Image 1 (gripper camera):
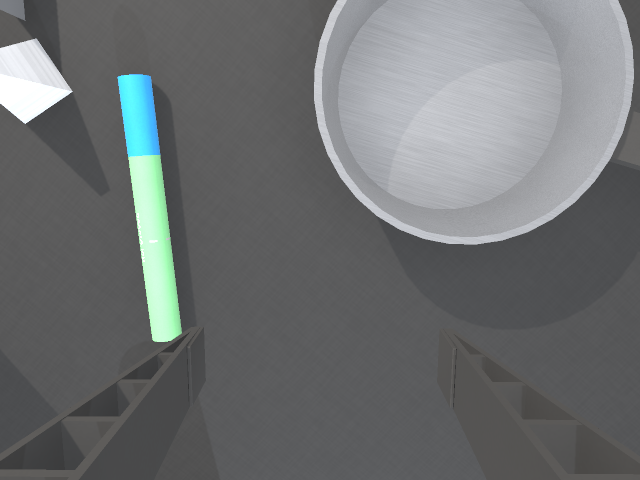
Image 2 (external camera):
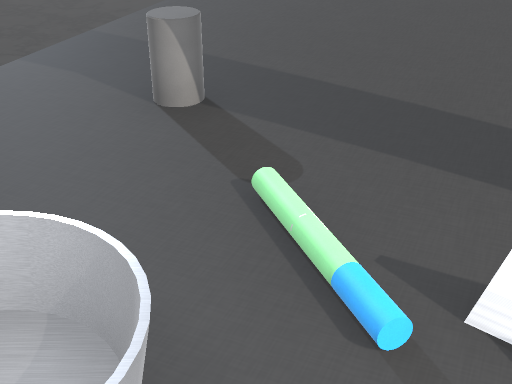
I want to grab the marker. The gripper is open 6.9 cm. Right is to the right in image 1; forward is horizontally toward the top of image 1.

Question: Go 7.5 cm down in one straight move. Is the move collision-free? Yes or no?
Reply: Yes
